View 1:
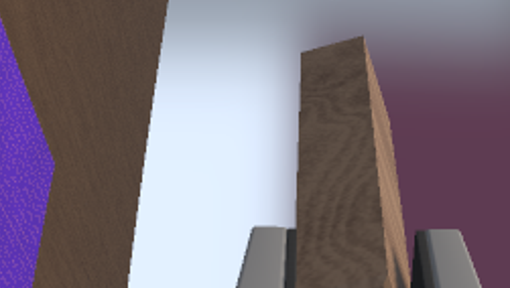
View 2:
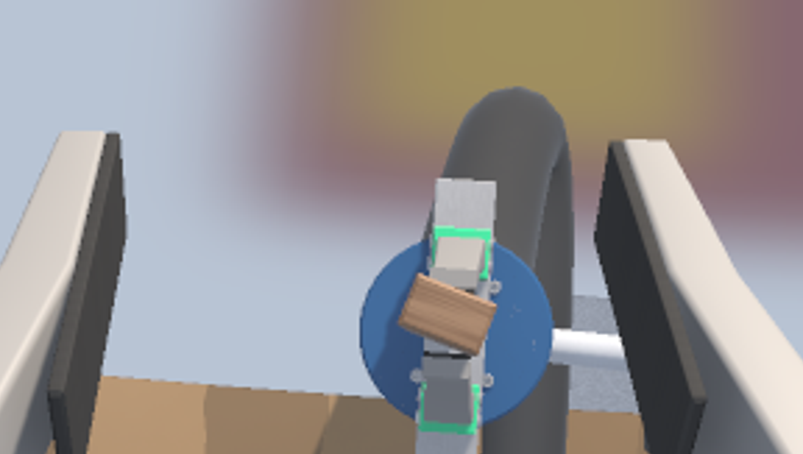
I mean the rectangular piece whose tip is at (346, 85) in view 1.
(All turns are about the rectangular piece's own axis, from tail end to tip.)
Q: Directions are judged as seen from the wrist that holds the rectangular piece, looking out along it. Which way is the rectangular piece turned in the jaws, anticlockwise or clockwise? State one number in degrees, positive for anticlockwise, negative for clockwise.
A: 17.7
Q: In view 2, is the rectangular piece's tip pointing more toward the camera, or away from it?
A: toward
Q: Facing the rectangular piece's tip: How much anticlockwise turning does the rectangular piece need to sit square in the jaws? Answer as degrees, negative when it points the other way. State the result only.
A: 17.7
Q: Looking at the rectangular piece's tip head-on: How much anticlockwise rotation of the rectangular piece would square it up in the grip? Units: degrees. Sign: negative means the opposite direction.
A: 17.7
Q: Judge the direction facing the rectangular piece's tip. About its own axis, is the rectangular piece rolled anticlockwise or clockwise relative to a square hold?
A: clockwise
